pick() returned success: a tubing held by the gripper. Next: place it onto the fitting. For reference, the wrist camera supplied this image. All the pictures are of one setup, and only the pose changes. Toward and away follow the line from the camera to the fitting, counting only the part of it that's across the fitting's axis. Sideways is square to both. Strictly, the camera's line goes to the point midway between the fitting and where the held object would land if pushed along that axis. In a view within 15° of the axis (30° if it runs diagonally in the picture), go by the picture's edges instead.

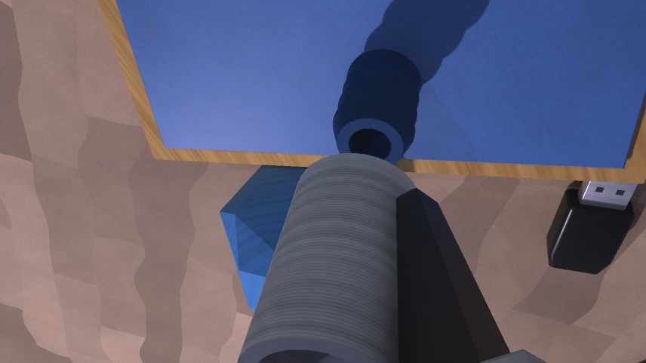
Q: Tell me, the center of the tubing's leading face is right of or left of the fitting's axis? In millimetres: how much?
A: 0.0 mm
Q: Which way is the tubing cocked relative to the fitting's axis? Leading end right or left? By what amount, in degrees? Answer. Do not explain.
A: 0°
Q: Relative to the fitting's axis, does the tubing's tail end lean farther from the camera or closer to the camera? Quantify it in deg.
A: 0°
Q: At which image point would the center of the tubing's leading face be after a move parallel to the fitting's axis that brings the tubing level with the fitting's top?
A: [369, 145]
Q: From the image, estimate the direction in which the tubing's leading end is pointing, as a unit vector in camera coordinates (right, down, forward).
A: [0.20, -0.63, 0.75]

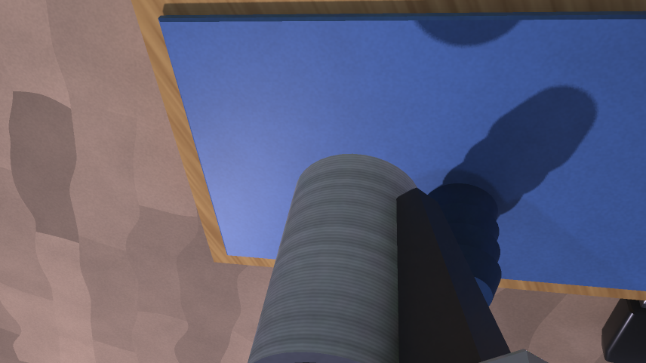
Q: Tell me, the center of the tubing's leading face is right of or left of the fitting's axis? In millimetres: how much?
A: Left, 19.6 mm
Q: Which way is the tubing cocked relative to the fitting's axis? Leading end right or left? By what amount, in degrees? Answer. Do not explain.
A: Left, 2°
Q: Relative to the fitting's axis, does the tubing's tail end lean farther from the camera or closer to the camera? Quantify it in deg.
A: Farther, 3°
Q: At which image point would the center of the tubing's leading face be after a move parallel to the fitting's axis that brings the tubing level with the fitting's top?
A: [358, 196]
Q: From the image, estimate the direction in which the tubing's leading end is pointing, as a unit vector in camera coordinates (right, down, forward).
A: [0.17, -0.67, 0.72]

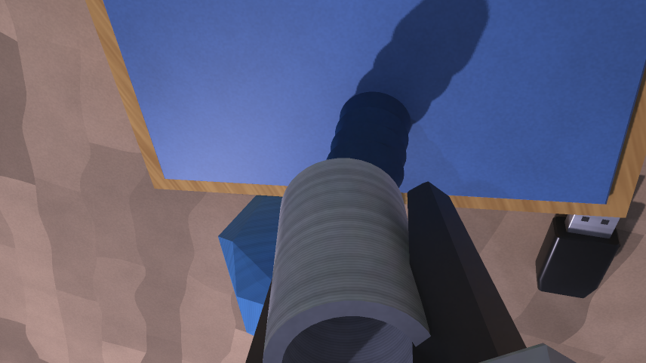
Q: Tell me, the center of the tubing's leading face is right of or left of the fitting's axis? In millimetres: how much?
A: Left, 2.4 mm
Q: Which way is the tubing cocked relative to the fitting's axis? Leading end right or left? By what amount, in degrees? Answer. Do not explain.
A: Left, 9°
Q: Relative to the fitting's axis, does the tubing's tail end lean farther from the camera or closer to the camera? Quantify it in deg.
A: Closer, 13°
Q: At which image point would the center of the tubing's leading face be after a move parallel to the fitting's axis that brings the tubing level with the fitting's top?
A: [354, 160]
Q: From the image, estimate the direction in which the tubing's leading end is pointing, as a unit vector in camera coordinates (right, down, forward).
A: [0.01, -0.47, 0.88]

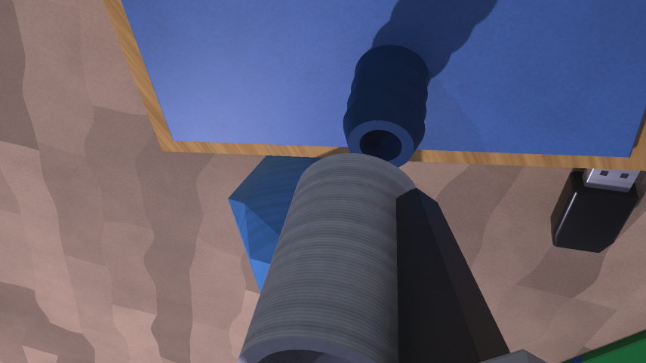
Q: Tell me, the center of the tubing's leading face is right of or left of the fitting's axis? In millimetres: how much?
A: Left, 2.4 mm
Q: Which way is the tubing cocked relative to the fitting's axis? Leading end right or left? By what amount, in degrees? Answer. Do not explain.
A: Right, 1°
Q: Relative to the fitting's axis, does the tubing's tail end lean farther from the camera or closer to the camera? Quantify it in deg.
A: Closer, 4°
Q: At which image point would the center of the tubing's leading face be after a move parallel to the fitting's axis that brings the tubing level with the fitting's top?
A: [369, 137]
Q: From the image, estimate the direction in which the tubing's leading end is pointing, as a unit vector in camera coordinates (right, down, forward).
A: [0.20, -0.63, 0.75]

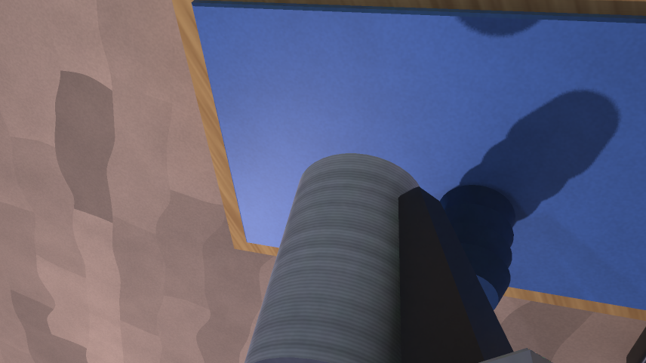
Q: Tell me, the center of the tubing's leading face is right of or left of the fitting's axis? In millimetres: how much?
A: Left, 21.9 mm
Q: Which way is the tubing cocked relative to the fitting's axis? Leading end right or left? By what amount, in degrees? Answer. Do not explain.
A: Left, 7°
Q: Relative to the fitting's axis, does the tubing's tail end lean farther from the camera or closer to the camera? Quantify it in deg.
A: Farther, 7°
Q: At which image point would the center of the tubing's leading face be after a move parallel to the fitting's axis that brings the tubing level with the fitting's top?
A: [365, 185]
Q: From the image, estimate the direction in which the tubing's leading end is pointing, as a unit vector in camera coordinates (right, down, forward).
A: [0.20, -0.70, 0.68]

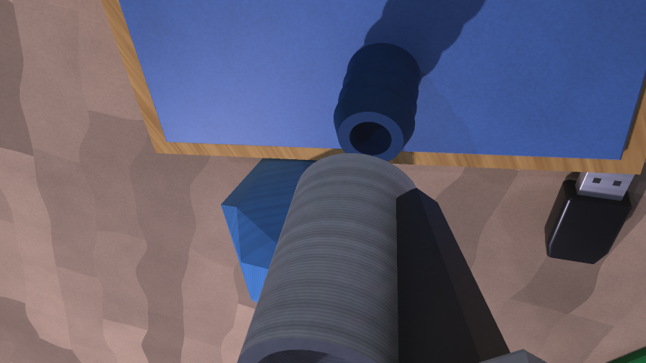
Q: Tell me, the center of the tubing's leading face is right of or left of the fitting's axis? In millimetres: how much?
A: Right, 0.1 mm
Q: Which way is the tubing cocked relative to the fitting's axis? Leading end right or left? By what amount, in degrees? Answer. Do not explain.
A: 0°
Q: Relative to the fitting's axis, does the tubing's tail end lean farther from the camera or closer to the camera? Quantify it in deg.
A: Closer, 1°
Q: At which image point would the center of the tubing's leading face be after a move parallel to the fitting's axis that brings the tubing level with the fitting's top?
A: [370, 138]
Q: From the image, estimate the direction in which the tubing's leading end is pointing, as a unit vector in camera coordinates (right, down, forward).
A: [0.20, -0.63, 0.75]

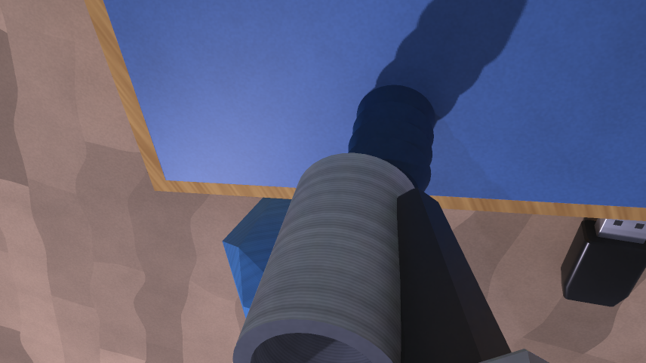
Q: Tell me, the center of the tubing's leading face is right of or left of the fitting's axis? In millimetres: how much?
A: Left, 4.2 mm
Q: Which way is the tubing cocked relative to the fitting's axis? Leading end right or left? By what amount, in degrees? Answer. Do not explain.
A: Right, 1°
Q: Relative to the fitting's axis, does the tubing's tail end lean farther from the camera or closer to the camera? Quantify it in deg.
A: Closer, 5°
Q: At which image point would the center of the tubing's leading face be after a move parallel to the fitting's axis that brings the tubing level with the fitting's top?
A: [361, 180]
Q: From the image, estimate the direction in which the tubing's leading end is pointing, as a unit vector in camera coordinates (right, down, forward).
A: [0.20, -0.56, 0.80]

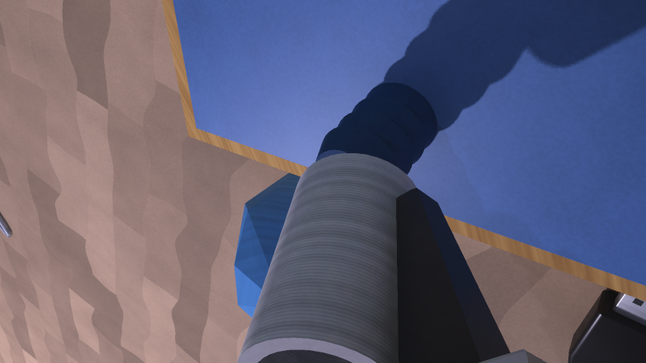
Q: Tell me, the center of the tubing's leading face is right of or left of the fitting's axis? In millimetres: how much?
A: Right, 4.1 mm
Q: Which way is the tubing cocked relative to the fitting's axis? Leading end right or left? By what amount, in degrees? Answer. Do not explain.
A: Left, 18°
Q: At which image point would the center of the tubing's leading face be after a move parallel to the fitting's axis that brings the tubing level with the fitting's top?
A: [368, 188]
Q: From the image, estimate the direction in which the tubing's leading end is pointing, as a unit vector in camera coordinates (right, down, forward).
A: [0.20, -0.63, 0.75]
